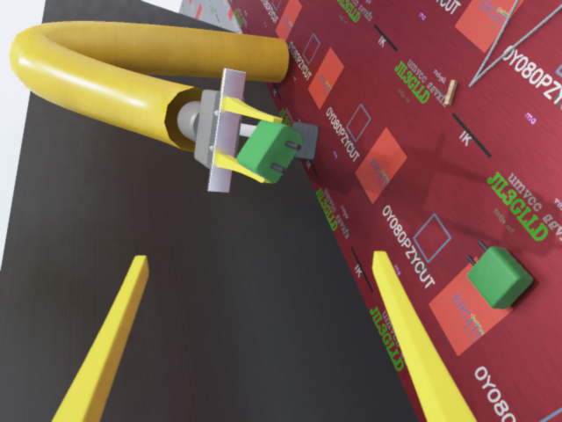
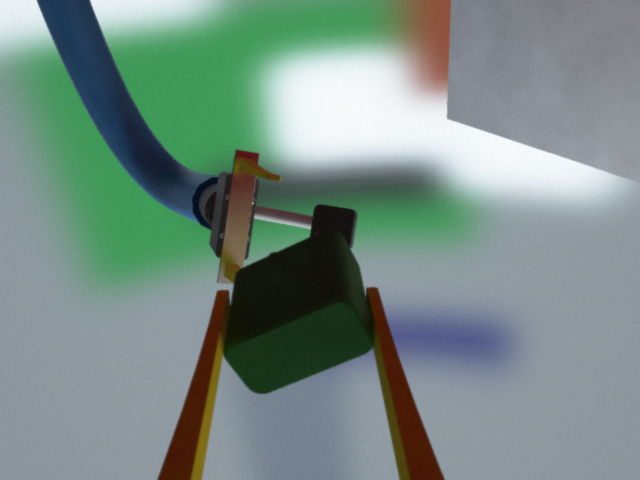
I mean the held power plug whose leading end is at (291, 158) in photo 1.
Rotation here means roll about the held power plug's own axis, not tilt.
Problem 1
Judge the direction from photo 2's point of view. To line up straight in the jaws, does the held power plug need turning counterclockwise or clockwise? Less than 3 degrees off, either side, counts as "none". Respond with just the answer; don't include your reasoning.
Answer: Clockwise
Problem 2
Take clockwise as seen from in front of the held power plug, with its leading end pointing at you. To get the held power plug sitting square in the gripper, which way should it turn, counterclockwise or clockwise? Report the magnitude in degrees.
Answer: 27 degrees counterclockwise
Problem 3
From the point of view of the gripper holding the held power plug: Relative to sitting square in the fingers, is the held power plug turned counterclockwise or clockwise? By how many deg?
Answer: 27 degrees counterclockwise
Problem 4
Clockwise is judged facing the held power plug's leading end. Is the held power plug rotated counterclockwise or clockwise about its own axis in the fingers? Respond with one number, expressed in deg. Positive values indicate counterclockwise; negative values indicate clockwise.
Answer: -27
